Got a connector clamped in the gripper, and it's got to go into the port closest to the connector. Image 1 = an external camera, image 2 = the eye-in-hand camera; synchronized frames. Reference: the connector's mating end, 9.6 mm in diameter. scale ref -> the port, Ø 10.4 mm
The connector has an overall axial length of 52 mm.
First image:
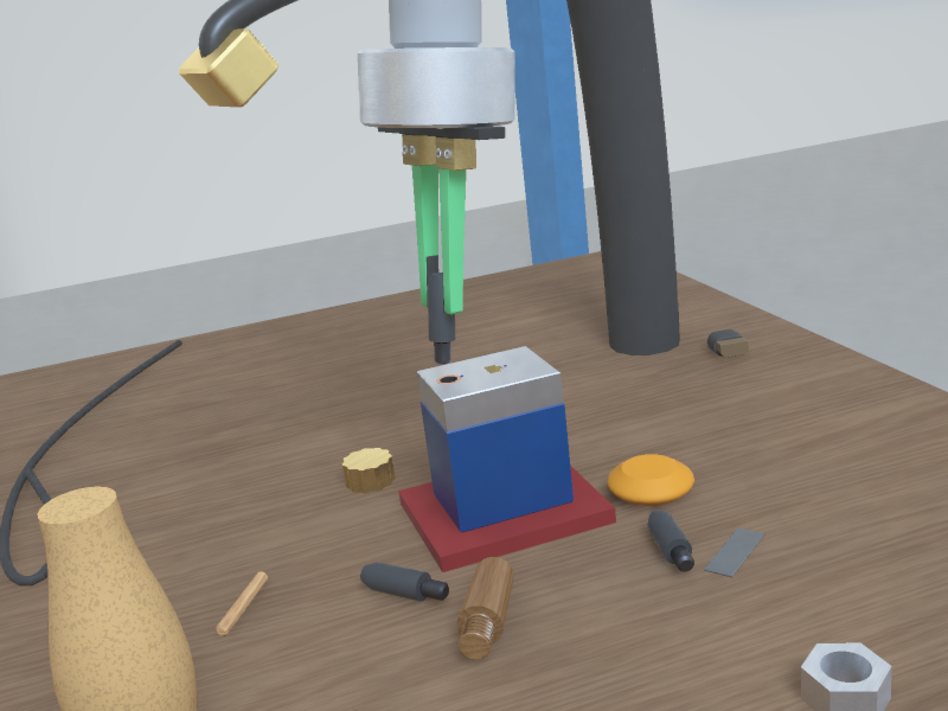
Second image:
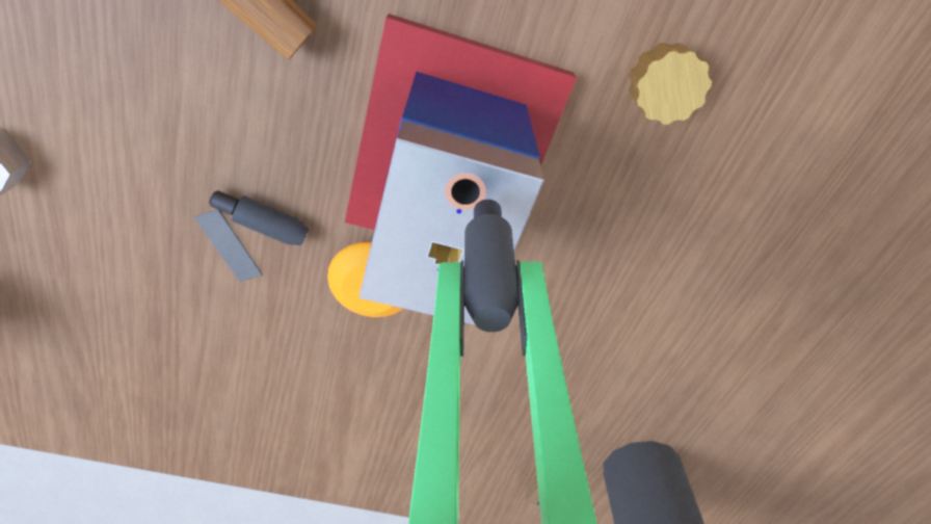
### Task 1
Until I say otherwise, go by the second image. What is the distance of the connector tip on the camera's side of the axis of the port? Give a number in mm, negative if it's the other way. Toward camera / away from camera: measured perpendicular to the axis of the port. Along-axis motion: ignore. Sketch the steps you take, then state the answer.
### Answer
The second image: leading end at (487, 208), port at (465, 191)
The first image: leading end at (442, 362), port at (448, 379)
Let g be the gap along the axis, d the offset away from the second image's camera, and s the offset to the right in the second image
s ≈ 7.5 mm
In the second image it looks 5.4 mm out along the axis: 0.45 g + 0.89 d - 0.04 s = 5.4
In the first image it looks 10.3 mm out along the axis: 0.93 g + 0.2 d + 0.3 s = 10.3
Solving: g = 8.2 mm, d = 2.3 mm
=> -2.3
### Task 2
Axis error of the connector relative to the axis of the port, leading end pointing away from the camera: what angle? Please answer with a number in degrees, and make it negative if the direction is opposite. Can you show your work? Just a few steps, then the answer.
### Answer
If it were straight, the connector would be seen about 28° from end-on
It's seen about 36° from end-on
Its back end leans 36 - 28 = 8° away from the camera, so its leading end points towards the camera
=> -8
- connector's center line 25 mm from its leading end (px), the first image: (441, 320)
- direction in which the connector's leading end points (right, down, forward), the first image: [0.01, 0.96, 0.27]
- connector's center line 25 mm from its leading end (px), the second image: (489, 255)
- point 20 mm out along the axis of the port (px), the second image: (464, 219)
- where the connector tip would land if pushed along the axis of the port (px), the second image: (486, 197)
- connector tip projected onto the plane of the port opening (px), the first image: (444, 375)
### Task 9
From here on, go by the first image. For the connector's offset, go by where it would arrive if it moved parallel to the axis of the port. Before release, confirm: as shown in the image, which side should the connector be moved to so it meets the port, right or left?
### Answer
Right
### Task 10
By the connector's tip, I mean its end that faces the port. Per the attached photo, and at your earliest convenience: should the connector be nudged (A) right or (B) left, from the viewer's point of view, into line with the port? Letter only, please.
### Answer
A
